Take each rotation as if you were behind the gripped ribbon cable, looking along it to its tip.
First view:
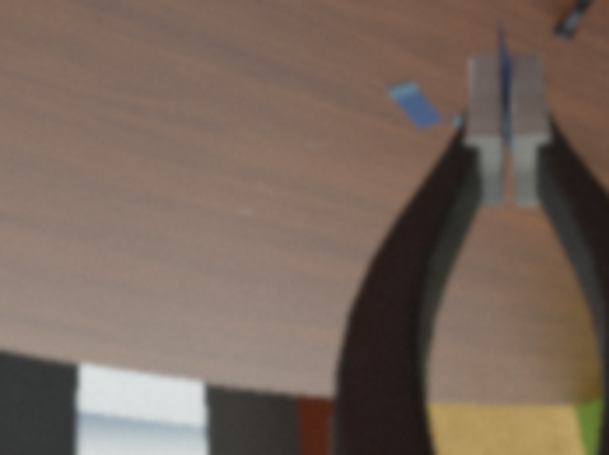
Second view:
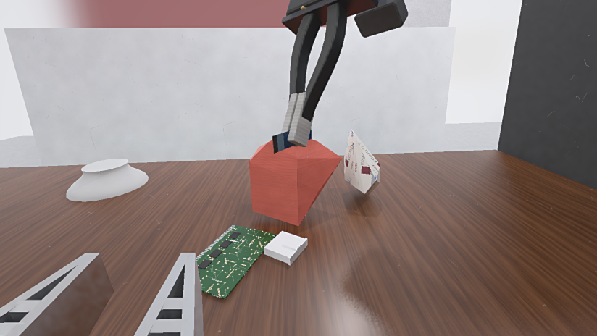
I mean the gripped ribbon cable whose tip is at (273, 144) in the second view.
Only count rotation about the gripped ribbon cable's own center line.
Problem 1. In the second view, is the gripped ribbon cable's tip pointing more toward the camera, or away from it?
Toward
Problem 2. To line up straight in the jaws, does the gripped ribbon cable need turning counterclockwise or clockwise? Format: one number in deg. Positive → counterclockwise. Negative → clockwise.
-9
